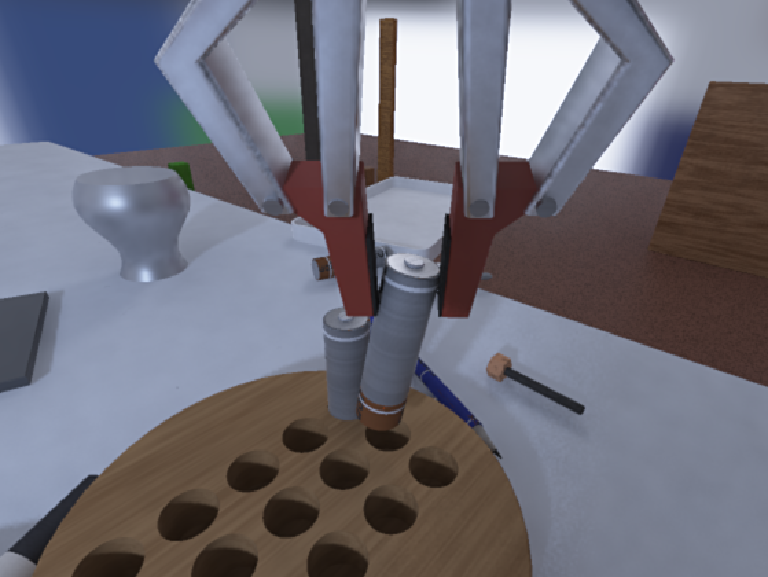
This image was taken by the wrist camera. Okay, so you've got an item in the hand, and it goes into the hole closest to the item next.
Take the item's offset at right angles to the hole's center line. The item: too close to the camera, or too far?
Too close
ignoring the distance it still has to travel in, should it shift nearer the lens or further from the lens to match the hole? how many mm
further from the lens, 2 mm
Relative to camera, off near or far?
Near
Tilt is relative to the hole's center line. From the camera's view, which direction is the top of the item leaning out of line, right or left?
Right
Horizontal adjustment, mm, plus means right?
4 mm
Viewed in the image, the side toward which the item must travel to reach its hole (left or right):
Right
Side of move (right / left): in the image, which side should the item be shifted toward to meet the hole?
Right
